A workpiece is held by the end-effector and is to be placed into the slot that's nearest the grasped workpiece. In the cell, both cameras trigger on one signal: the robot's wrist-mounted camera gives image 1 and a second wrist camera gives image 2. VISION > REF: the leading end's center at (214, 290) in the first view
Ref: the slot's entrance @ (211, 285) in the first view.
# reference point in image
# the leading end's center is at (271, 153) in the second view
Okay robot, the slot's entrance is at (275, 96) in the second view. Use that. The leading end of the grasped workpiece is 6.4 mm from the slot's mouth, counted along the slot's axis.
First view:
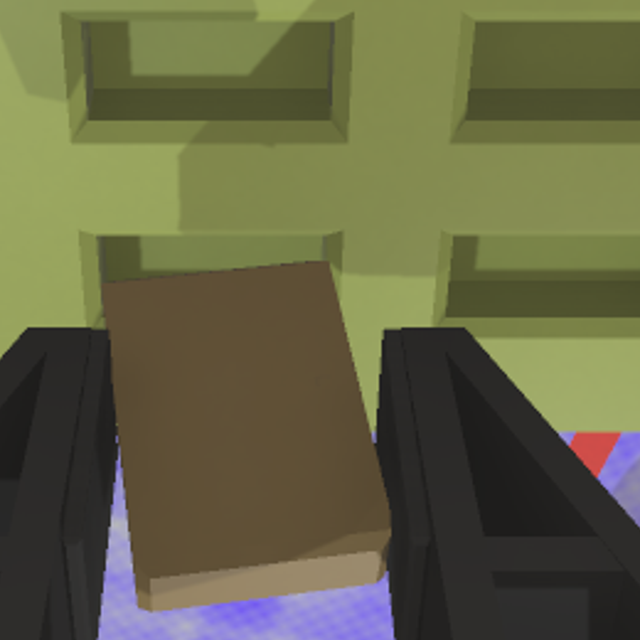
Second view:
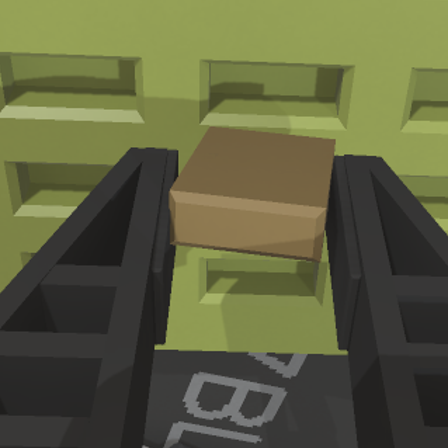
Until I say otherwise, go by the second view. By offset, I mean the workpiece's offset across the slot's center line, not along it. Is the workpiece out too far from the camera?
Yes

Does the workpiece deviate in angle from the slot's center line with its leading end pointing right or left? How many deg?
7° right

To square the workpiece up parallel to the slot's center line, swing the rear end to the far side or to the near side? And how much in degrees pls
17° to the far side

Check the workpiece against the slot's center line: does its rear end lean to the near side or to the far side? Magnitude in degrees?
17° to the near side

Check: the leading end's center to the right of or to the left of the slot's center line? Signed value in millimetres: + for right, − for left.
-0.7

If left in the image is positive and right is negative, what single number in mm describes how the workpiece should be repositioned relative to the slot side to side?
-0.7 mm

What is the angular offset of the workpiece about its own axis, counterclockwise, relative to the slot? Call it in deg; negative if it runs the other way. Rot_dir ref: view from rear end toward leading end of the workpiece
0
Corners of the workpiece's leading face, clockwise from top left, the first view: (113, 281), (313, 260), (310, 299), (116, 320)
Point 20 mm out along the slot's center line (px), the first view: (205, 471)
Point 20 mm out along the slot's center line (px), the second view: (279, 200)
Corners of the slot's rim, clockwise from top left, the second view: (208, 68), (344, 73), (338, 122), (208, 117)
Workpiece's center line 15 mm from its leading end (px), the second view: (253, 202)
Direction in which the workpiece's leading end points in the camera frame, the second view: [0.14, -0.34, 0.93]
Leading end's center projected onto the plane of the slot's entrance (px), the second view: (270, 122)
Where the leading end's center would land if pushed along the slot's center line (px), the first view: (215, 238)

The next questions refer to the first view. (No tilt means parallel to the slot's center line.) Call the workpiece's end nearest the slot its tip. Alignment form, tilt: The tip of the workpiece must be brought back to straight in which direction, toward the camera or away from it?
The tip must be brought back 16° away from the camera.

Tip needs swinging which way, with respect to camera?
Away from the camera.
